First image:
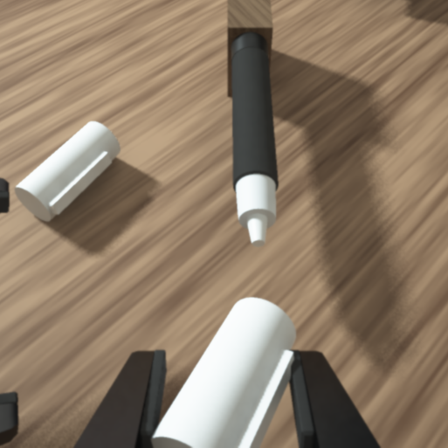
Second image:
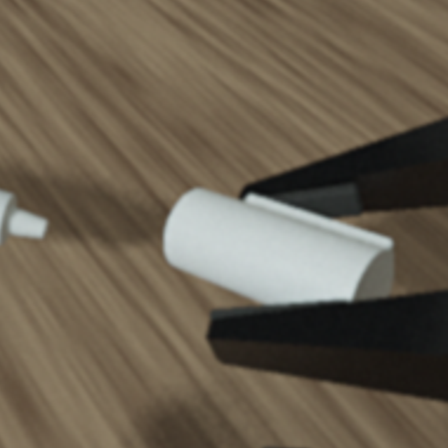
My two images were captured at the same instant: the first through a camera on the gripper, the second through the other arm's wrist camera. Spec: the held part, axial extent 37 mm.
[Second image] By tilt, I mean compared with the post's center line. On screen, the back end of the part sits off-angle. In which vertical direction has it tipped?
Down
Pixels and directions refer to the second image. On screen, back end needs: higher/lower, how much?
Higher, 6°
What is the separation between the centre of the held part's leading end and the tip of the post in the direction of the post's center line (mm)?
29.3 mm
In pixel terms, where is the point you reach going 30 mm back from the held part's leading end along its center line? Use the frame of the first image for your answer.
(204, 432)
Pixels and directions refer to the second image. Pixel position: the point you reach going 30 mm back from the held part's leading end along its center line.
(330, 280)
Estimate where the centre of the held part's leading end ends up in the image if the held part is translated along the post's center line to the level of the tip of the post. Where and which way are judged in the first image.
(259, 221)
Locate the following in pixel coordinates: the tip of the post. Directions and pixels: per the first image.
(258, 243)
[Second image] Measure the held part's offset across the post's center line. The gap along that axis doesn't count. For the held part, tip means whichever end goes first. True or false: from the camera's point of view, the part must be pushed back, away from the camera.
True
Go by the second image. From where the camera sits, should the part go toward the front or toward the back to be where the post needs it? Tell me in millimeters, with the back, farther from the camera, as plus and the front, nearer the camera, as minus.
+7.5 mm
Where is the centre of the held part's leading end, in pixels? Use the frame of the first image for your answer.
(263, 323)
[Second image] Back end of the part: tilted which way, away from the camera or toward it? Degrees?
Toward the camera, 30°
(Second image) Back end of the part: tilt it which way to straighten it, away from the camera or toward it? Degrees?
Away from the camera, 30°
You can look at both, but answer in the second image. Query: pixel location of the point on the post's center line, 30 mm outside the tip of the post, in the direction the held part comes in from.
(185, 264)
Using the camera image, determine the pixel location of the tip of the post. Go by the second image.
(45, 229)
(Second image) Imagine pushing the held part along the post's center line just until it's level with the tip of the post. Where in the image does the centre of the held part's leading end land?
(46, 192)
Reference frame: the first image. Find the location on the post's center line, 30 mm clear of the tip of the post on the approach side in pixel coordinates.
(262, 344)
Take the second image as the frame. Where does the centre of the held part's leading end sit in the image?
(189, 227)
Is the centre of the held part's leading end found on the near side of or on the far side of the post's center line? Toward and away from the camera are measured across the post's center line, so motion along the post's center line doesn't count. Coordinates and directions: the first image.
near side
